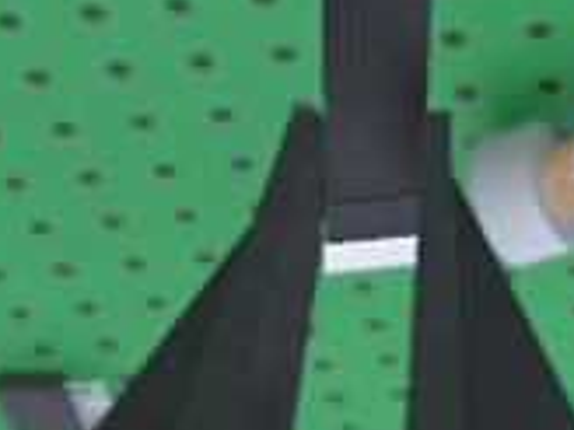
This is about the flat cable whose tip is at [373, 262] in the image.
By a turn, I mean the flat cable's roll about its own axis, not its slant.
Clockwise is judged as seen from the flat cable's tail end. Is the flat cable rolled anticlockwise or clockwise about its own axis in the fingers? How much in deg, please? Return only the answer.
anticlockwise, 9.4 degrees
